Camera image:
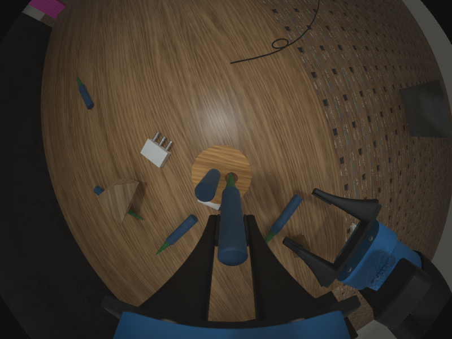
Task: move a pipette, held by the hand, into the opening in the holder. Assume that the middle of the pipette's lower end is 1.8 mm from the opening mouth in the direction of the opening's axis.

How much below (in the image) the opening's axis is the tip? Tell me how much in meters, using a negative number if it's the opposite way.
-0.006
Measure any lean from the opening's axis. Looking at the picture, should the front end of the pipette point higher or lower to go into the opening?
lower
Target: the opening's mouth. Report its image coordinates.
(231, 178)
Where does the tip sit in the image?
(230, 173)
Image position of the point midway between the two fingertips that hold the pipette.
(231, 218)
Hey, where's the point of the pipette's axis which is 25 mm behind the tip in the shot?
(230, 183)
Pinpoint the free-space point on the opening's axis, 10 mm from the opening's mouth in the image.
(231, 180)
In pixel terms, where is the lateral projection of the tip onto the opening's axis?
(231, 179)
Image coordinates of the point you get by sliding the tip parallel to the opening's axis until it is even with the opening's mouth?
(230, 173)
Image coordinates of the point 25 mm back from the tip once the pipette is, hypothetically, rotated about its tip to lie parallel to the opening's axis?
(230, 178)
